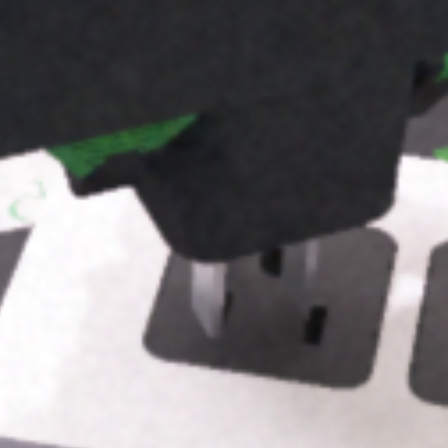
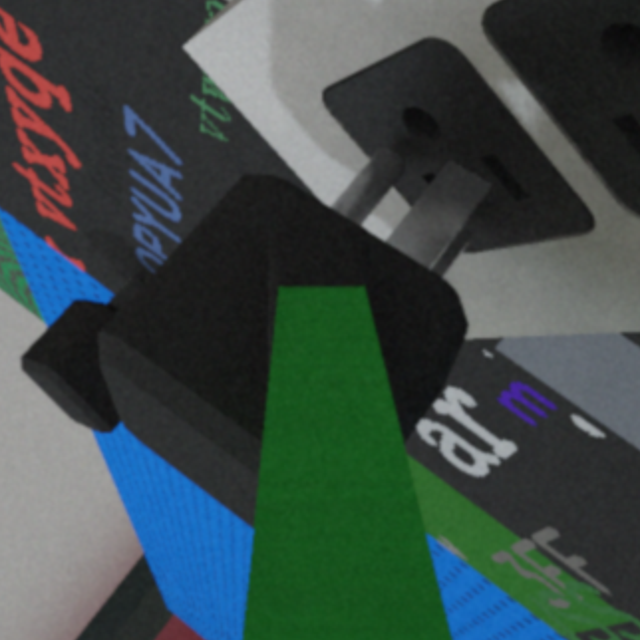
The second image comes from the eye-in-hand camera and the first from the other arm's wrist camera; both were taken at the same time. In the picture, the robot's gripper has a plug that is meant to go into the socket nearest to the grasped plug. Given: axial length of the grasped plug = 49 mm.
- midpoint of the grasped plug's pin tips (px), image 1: [235, 286]
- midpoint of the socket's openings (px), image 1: [272, 291]
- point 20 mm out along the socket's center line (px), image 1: [282, 171]
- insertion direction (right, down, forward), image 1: [0.00, 0.66, 0.75]
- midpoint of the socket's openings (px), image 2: [449, 157]
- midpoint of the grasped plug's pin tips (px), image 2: [429, 180]
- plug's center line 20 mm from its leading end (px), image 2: [346, 285]
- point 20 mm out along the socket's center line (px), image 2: [364, 265]
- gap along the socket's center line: 1.4 mm
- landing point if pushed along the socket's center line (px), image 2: [435, 173]
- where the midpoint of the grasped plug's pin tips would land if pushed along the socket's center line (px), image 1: [235, 294]

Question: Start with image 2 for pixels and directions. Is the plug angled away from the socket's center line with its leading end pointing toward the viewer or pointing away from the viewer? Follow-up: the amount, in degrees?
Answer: 0°

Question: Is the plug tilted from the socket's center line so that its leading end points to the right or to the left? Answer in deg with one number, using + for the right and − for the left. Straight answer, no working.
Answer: 0

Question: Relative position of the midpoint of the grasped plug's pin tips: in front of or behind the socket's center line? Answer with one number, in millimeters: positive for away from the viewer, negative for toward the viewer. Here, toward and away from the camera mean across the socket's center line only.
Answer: 5.1

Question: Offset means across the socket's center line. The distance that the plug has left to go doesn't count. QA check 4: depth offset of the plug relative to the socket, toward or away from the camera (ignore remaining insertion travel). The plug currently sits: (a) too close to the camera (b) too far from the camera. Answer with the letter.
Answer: b

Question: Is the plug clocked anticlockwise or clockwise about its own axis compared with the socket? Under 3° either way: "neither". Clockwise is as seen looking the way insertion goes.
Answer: anticlockwise
